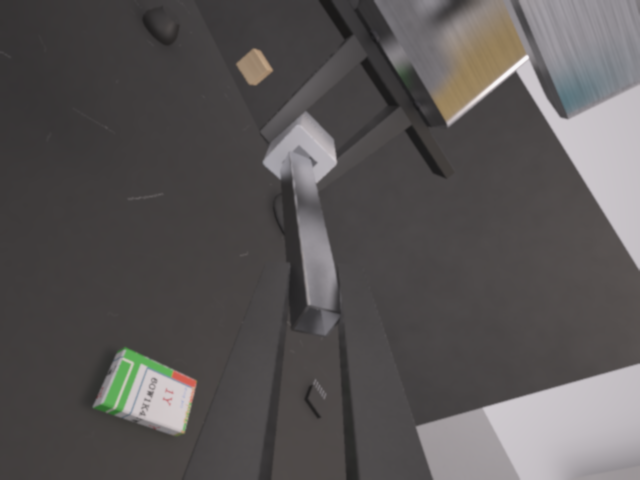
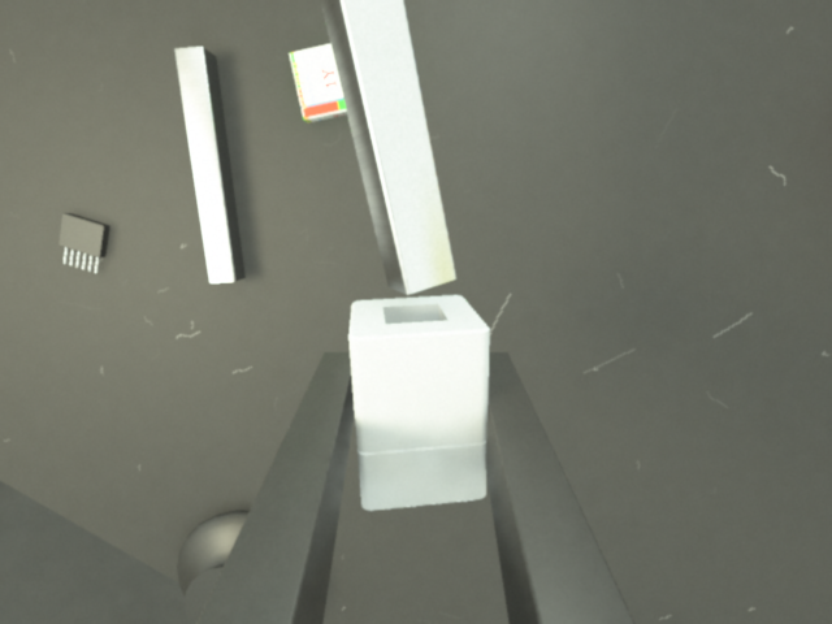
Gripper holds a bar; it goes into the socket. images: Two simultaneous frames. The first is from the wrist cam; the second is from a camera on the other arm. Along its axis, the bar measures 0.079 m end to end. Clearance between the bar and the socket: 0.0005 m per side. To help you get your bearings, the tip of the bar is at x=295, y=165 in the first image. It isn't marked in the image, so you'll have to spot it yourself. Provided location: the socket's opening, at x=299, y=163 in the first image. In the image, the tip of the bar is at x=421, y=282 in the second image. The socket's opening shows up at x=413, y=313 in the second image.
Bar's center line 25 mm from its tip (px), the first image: x=300, y=198
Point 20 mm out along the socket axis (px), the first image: x=297, y=180
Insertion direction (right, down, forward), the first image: [0.00, -0.53, 0.85]
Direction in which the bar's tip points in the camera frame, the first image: [-0.12, -0.63, 0.77]
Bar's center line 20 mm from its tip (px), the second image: x=397, y=170
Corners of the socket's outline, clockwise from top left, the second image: x=382, y=306, x=438, y=303, x=448, y=320, x=385, y=324
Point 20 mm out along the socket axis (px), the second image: x=410, y=202
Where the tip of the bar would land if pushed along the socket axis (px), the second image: x=422, y=312
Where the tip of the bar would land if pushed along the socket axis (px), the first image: x=296, y=161
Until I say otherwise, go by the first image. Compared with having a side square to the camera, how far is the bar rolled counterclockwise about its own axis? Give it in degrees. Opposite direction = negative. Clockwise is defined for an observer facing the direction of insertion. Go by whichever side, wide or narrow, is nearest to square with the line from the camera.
-32
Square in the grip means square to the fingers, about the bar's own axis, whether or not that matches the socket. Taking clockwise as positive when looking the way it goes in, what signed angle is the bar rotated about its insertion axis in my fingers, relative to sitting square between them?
26°
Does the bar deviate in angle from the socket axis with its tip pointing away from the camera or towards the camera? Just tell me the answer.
Towards
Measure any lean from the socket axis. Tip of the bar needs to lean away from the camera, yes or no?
Yes
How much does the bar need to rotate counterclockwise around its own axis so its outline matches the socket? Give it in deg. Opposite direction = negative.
-18
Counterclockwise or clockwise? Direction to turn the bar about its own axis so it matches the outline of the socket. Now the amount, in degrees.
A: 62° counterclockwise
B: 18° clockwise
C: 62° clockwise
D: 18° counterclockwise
B
